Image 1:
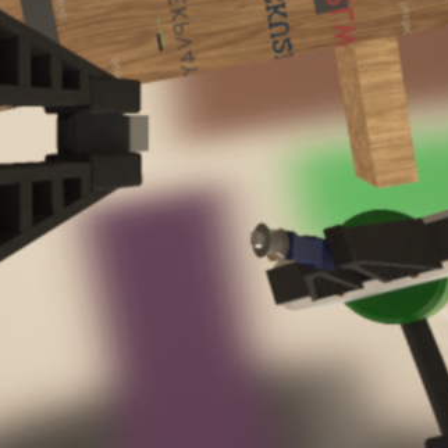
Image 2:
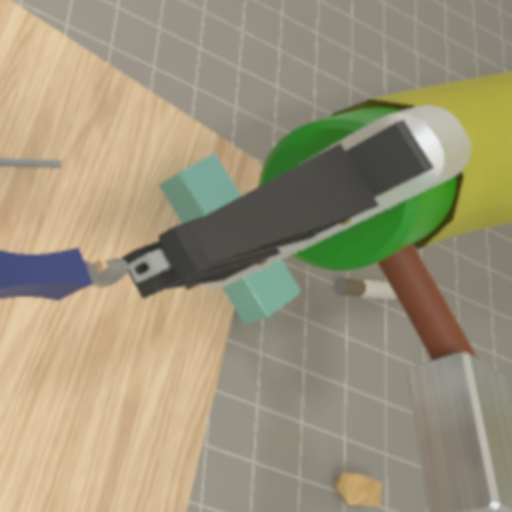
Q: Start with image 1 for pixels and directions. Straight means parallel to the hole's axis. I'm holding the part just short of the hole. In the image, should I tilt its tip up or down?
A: Down

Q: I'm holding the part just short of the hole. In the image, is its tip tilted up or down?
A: Up

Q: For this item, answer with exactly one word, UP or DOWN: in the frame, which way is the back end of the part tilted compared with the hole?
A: DOWN

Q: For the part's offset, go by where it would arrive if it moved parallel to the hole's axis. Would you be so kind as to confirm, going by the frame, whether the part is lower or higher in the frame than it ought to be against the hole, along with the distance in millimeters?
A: Lower, 30 mm

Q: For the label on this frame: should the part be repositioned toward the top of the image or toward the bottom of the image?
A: Top

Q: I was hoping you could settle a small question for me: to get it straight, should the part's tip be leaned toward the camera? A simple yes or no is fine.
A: No

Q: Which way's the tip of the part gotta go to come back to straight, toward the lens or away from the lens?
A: Away
